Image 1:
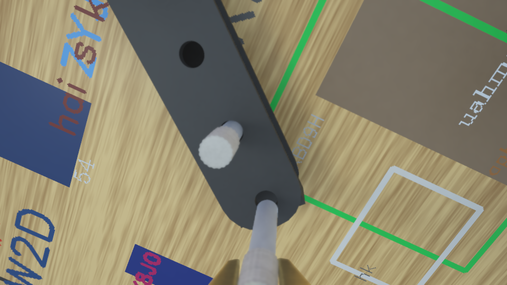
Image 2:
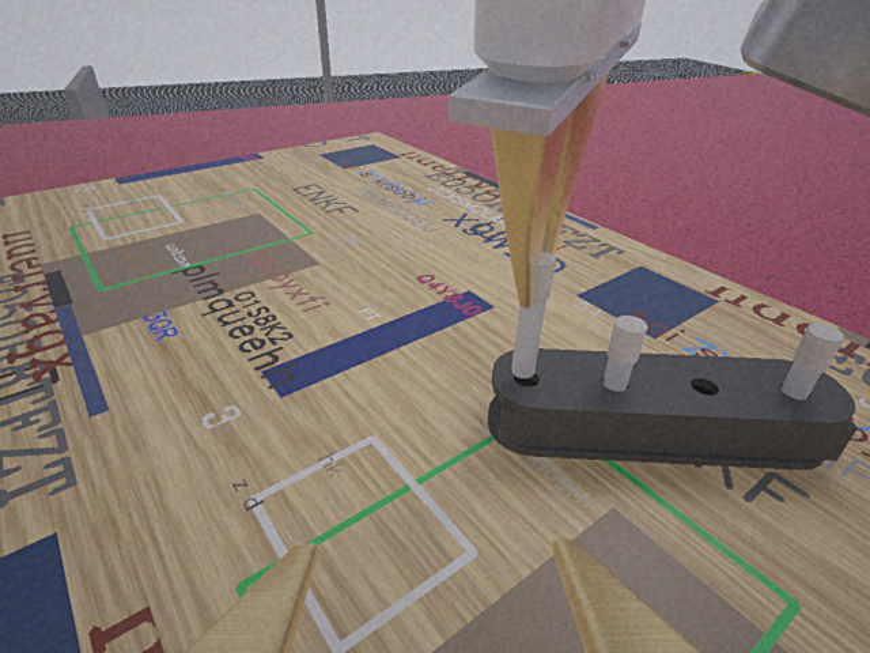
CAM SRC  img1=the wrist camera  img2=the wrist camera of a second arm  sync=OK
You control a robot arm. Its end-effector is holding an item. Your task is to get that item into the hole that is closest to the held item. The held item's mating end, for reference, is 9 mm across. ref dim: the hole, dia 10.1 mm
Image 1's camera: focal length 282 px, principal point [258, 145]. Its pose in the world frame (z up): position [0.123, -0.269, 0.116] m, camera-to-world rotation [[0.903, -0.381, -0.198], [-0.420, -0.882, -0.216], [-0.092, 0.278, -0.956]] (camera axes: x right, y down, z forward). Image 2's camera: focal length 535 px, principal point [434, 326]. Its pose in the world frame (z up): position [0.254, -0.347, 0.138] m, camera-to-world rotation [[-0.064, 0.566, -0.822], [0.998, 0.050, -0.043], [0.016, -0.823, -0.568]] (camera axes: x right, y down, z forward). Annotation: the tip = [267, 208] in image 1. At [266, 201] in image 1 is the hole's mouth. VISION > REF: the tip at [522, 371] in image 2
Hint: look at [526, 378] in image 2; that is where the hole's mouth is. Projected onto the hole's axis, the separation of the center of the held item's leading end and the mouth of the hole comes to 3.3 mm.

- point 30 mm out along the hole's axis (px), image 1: [260, 242]
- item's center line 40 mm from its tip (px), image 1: [259, 274]
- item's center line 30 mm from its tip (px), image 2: [532, 305]
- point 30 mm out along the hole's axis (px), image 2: [536, 314]
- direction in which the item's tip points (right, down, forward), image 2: [-0.02, 0.82, 0.57]
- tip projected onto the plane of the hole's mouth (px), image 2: [522, 378]
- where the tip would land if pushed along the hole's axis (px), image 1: [267, 204]
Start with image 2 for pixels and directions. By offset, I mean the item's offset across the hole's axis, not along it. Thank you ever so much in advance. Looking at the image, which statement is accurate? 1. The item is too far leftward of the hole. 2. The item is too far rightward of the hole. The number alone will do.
1
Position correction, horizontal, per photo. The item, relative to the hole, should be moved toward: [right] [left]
Right
